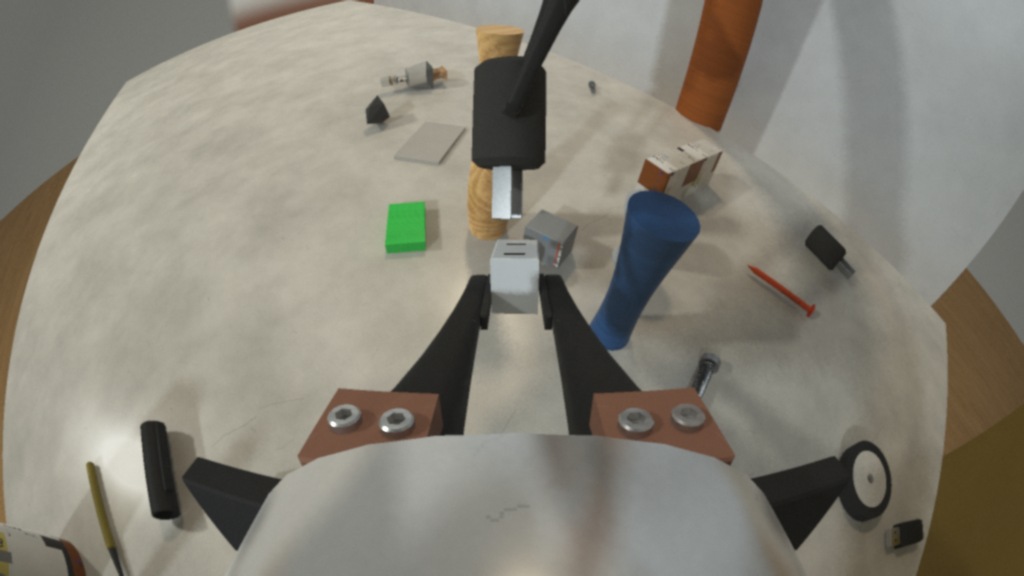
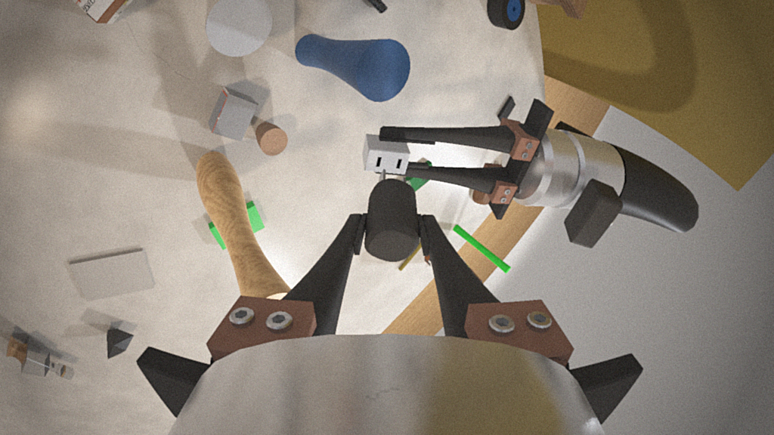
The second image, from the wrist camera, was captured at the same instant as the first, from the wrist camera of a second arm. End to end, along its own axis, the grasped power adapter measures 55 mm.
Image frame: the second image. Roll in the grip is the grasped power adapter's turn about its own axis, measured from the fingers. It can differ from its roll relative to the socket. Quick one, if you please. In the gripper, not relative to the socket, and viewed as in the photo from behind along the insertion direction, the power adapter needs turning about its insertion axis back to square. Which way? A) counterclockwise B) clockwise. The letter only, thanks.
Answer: A
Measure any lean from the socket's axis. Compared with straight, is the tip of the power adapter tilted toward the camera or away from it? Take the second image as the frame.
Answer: The tip is tilted 4.7° away from the camera.
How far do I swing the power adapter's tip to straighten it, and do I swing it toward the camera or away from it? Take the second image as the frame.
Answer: 4.7°, toward the camera
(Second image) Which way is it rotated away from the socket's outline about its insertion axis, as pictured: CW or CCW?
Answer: CW
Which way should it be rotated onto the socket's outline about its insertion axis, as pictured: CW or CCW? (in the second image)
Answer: CCW
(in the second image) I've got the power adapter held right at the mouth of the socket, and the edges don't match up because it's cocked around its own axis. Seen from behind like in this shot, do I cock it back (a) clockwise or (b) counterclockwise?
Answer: b
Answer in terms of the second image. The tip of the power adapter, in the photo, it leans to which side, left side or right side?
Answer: right
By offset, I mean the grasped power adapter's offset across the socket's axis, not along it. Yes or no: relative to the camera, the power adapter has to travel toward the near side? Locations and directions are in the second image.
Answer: Yes
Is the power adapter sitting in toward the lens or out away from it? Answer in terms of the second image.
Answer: out
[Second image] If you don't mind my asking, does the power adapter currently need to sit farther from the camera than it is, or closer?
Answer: closer
